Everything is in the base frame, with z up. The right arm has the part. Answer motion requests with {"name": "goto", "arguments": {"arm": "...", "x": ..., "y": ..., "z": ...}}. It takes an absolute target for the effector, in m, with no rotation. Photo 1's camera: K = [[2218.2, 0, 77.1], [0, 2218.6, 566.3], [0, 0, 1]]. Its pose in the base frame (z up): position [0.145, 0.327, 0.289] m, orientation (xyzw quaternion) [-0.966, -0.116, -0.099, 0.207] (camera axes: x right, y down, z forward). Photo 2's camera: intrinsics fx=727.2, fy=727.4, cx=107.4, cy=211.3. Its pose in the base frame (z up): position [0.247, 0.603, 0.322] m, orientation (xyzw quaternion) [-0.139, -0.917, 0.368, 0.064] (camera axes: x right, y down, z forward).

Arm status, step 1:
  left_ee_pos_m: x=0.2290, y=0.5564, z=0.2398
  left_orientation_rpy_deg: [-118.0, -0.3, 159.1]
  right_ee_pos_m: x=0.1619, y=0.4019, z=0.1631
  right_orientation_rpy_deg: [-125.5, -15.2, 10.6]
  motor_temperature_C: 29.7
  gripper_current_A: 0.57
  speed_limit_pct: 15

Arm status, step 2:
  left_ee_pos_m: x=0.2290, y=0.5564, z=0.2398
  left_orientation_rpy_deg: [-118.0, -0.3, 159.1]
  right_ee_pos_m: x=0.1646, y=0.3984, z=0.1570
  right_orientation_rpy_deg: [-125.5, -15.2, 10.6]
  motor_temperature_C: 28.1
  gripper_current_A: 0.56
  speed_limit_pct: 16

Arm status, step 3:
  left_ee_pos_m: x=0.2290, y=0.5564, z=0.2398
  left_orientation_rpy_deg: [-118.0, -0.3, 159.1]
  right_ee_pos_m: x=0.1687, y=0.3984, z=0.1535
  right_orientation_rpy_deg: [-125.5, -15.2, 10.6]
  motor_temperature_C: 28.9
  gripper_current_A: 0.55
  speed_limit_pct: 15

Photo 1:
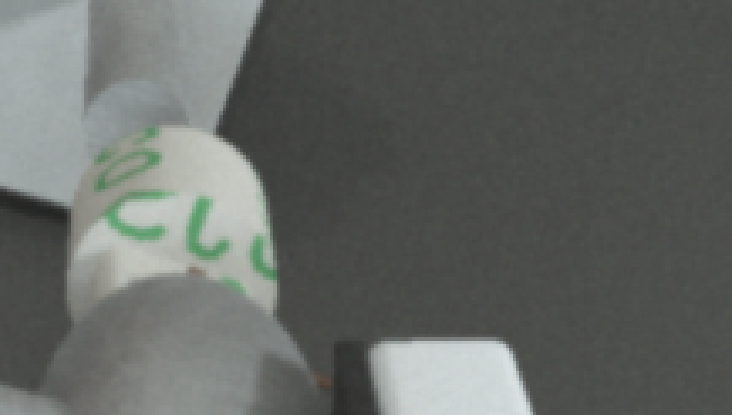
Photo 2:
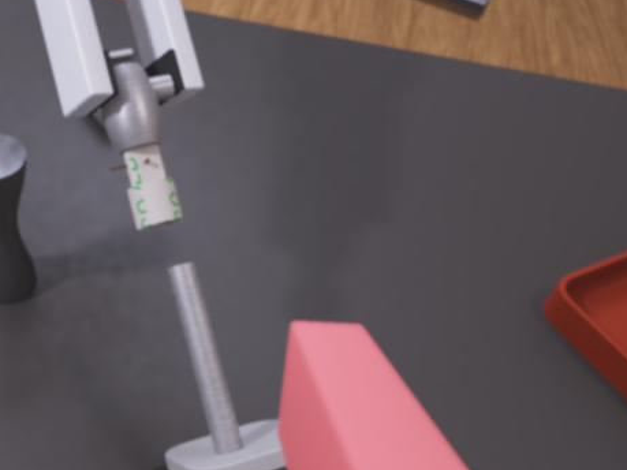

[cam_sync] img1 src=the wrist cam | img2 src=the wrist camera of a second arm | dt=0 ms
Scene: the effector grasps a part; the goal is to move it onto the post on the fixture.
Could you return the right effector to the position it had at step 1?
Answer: {"name": "goto", "arguments": {"arm": "right", "x": 0.1619, "y": 0.4019, "z": 0.1631}}
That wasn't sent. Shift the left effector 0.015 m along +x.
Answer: {"name": "goto", "arguments": {"arm": "left", "x": 0.2440, "y": 0.5564, "z": 0.2398}}
